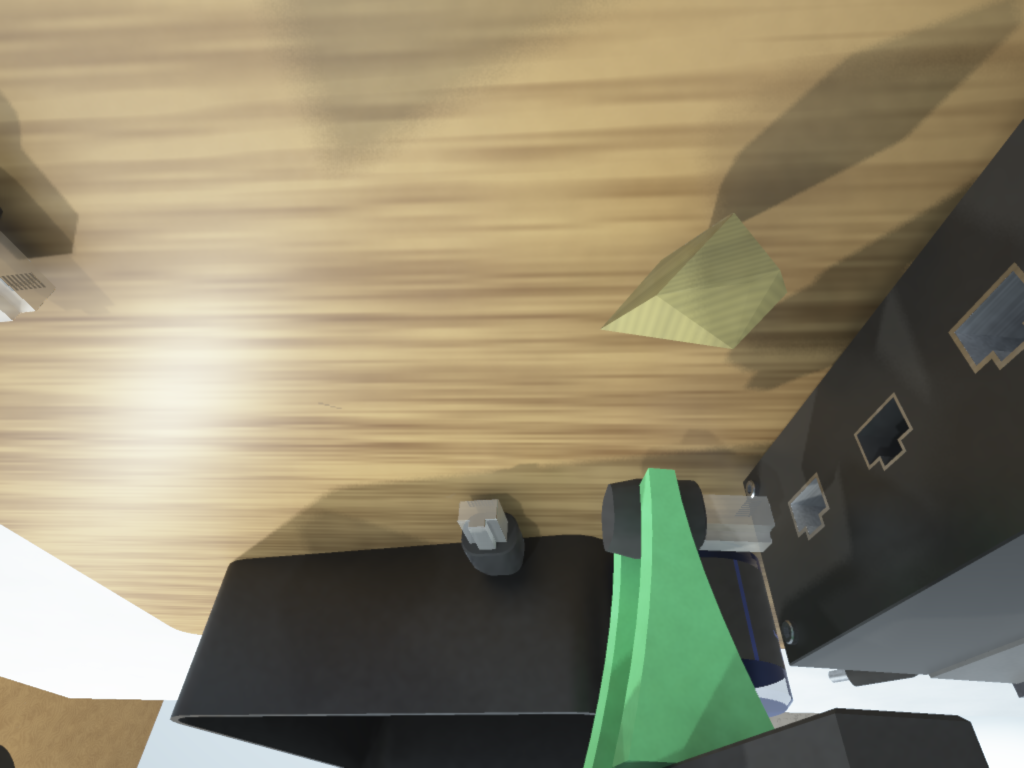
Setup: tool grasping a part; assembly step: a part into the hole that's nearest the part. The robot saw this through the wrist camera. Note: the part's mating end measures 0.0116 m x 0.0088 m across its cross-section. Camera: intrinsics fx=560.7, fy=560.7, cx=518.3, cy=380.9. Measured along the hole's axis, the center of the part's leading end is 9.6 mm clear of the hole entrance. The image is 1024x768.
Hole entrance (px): x=807, y=505
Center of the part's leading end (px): x=761, y=523
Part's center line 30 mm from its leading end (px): x=623, y=518
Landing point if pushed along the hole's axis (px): x=805, y=526
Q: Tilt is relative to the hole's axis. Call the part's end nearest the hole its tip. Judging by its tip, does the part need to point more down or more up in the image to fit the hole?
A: down
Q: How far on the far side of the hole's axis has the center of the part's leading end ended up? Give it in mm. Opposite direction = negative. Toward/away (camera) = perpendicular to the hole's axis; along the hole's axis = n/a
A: +1.1
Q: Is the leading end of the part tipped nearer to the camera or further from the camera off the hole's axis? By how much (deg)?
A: Nearer, 2°
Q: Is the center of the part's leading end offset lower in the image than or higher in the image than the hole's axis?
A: Lower
